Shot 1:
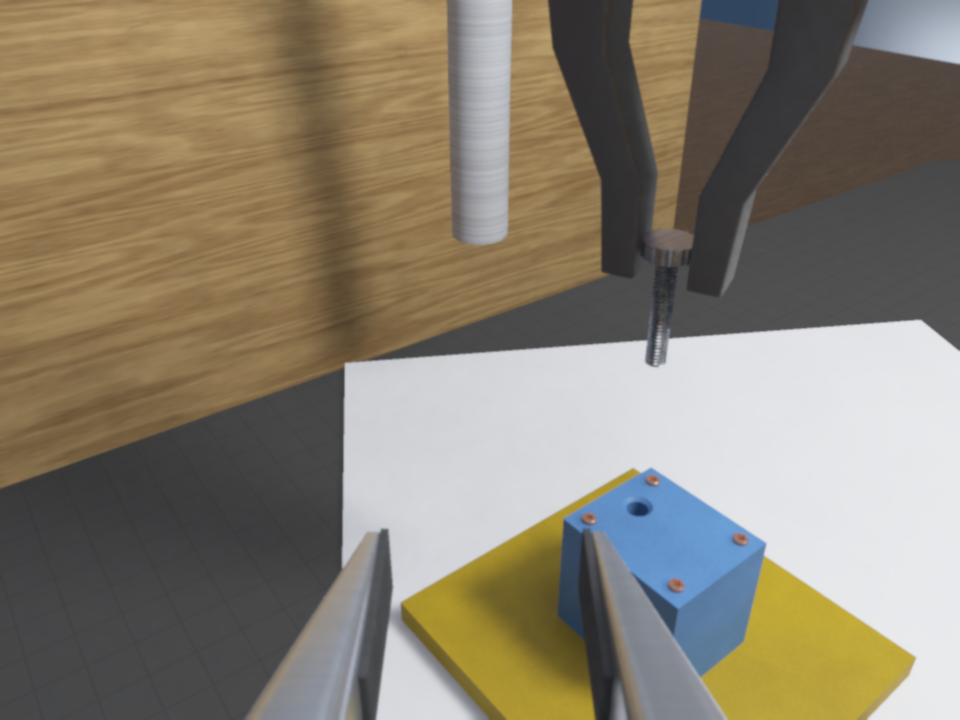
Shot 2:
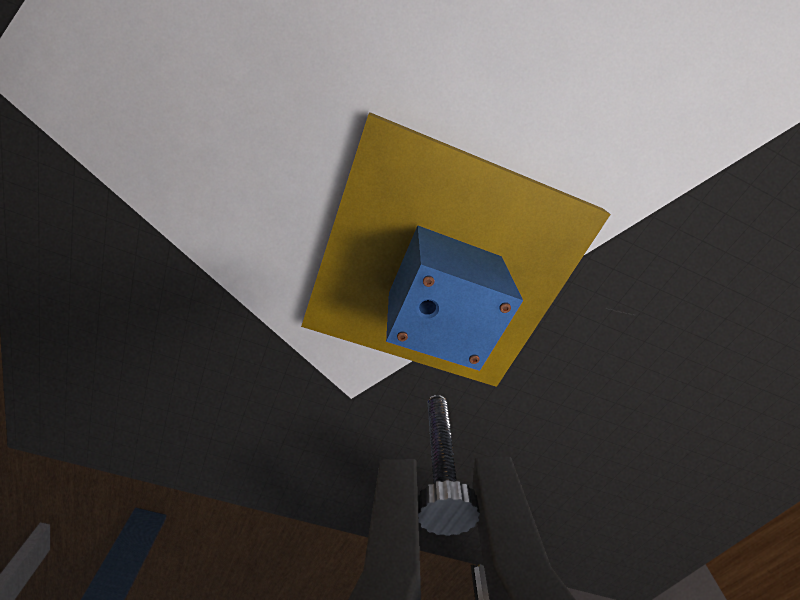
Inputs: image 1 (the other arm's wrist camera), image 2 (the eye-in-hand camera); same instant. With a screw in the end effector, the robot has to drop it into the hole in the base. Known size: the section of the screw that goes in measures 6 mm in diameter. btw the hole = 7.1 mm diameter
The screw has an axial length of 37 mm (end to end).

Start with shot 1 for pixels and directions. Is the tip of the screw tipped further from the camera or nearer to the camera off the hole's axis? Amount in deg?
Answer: 0 degrees
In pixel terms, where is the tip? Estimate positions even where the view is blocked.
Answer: (655, 362)
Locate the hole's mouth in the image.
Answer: (637, 506)
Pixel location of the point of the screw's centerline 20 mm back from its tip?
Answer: (662, 298)
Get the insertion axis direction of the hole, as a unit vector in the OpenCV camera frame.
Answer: [0.00, 0.86, 0.52]
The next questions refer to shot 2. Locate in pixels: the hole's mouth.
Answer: (427, 308)
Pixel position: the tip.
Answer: (437, 401)
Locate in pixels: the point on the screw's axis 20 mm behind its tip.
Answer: (442, 456)
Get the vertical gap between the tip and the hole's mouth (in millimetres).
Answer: 53.2
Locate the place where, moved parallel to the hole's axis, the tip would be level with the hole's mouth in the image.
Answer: (428, 309)
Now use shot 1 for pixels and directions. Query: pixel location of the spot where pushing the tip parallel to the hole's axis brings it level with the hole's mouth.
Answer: (637, 507)
